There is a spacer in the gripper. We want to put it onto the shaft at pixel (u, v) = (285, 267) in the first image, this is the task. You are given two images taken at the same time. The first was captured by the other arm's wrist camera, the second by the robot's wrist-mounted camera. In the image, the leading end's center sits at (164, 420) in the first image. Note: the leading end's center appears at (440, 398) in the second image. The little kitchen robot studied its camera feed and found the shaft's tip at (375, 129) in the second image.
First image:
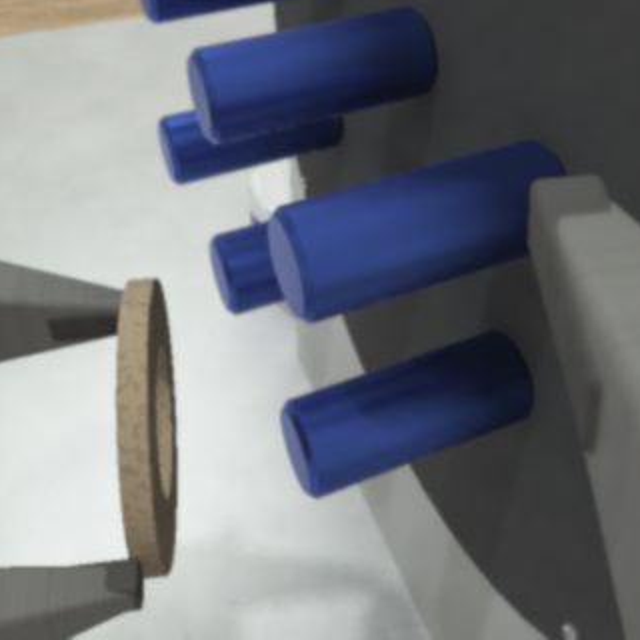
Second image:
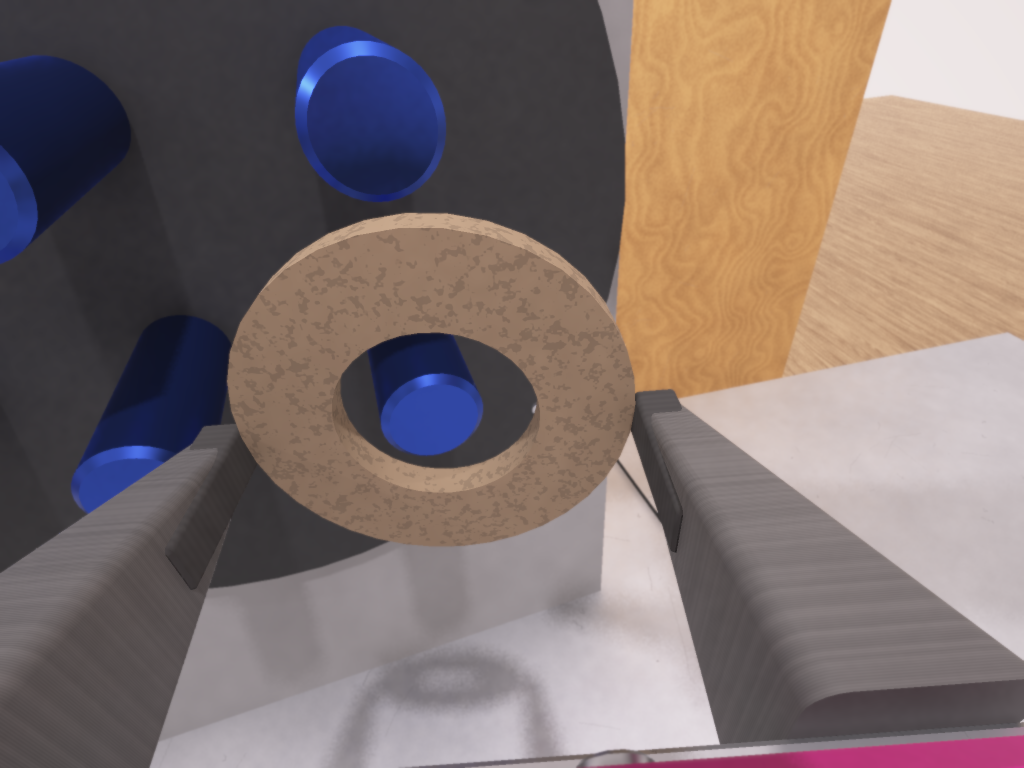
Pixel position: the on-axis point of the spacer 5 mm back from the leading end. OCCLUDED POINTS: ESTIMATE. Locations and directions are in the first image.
(141, 422)
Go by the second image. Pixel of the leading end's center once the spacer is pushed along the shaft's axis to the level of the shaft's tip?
(412, 318)
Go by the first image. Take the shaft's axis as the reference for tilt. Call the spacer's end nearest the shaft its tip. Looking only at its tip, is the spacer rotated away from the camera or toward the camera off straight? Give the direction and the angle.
Toward the camera, 9.3°
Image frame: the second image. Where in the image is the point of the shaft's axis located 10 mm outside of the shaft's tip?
(381, 142)
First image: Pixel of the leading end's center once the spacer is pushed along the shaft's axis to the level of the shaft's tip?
(290, 378)
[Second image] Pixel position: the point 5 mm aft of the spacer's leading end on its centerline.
(437, 417)
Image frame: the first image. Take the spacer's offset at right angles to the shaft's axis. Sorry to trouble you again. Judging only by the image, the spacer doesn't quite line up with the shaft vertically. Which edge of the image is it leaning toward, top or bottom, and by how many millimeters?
Bottom, 23.0 mm
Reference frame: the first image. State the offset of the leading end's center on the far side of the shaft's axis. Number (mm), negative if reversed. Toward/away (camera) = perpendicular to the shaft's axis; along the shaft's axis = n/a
28.1
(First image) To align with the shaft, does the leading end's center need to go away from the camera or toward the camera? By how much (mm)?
toward, 28.1 mm
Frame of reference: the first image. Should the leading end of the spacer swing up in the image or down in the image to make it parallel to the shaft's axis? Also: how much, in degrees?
up, 12.4°
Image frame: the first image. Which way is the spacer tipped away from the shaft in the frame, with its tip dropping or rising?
dropping
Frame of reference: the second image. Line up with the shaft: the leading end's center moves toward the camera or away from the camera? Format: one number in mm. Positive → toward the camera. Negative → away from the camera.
35.8
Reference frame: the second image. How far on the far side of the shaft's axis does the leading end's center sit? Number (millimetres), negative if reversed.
35.8
